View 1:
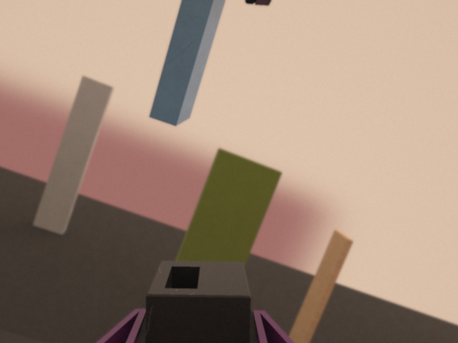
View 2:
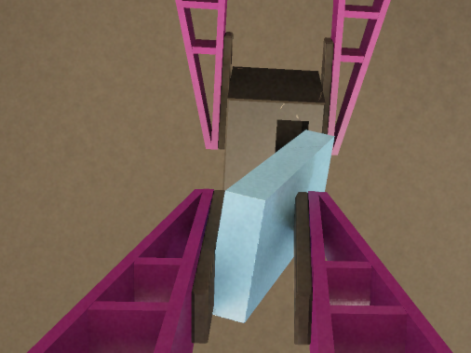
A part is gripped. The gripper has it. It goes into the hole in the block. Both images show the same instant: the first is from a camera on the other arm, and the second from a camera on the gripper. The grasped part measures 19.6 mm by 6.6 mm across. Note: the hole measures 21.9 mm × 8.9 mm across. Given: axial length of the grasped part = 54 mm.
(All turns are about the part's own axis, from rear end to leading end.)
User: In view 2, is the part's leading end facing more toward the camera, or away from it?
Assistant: away
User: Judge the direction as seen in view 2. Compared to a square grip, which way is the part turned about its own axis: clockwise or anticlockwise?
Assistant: clockwise
